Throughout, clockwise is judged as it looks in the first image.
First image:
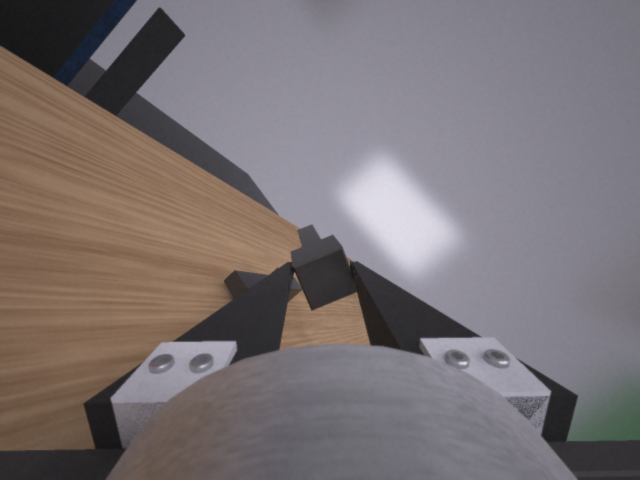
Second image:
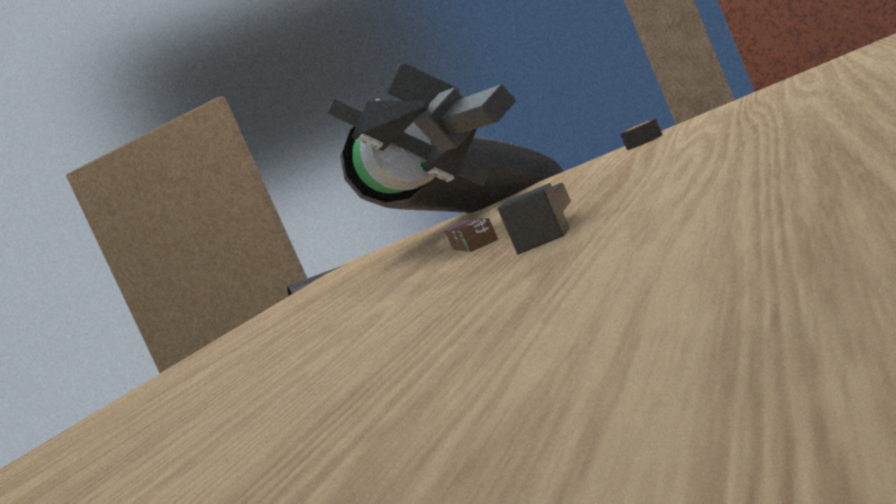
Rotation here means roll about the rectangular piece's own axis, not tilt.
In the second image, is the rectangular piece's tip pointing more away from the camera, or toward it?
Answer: Toward

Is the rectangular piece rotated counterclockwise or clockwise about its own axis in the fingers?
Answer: Counterclockwise
